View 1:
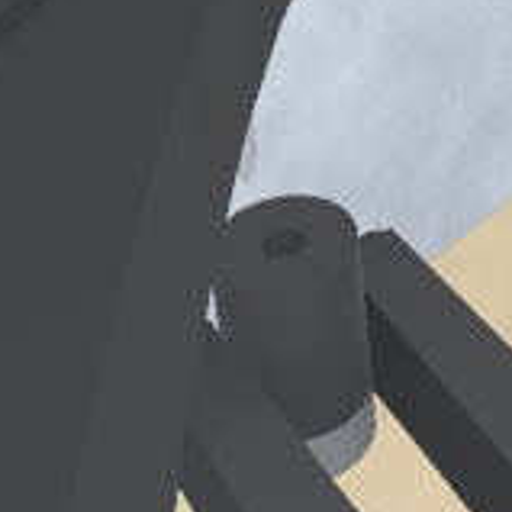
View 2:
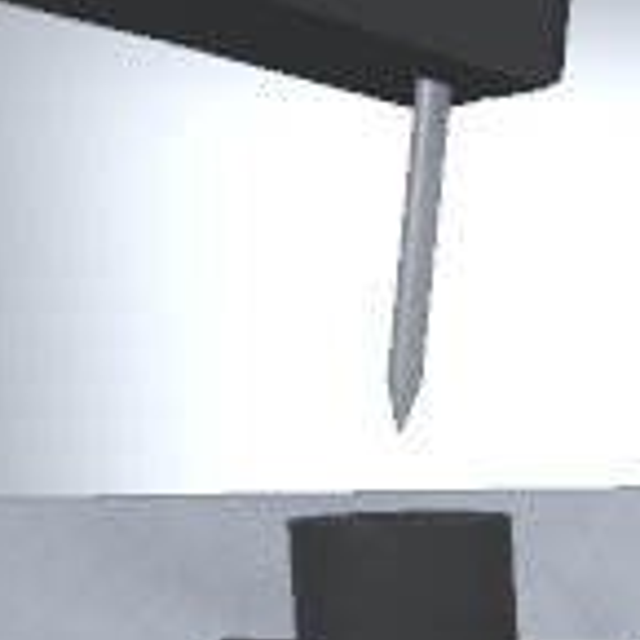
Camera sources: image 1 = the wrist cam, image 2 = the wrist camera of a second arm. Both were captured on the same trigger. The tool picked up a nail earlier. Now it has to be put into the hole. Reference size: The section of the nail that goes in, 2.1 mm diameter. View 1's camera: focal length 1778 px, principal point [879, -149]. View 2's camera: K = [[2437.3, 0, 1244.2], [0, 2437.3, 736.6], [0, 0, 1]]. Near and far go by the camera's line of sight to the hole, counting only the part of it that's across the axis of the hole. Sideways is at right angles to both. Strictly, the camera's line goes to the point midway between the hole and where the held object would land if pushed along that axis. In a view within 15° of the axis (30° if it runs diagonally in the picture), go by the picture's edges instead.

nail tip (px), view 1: [247, 184]
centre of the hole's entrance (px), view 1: [283, 243]
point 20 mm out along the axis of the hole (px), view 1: [261, 66]
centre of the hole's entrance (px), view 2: [401, 518]
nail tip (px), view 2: [399, 433]
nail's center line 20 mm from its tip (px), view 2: [431, 115]
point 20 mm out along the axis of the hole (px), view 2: [380, 184]
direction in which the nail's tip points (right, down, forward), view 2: [-0.10, 1.00, -0.01]
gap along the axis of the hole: 5.0 mm
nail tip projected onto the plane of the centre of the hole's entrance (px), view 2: [403, 513]
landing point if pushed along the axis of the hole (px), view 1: [253, 227]
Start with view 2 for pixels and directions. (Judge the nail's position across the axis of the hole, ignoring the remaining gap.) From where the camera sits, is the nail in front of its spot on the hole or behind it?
behind
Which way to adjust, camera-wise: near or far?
Near.
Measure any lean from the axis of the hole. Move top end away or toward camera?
toward
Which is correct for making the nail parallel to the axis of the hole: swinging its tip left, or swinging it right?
right
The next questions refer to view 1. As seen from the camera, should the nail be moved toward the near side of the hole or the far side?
near
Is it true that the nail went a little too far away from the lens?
Yes
